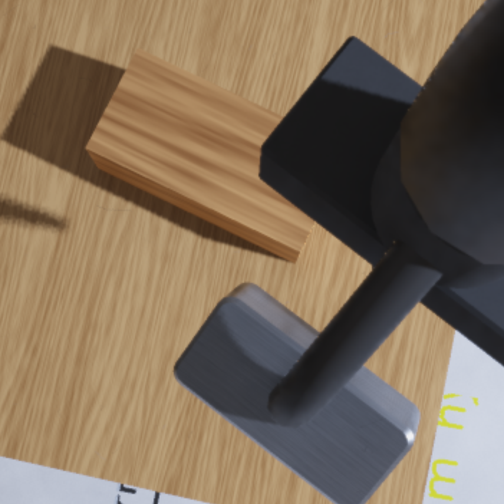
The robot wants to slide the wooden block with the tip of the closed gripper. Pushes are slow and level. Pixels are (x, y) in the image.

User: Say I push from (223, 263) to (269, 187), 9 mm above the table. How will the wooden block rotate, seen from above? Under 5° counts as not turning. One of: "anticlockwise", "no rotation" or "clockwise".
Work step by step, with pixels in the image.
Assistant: In the image, it goes mostly up.
The center of mass is at (218, 159). Projected to the push's height, it's at (219, 165).
The push's line passes right of the center of mass.
Pushing up, right of the center of mass, turns it counterclockwise.
Answer: anticlockwise
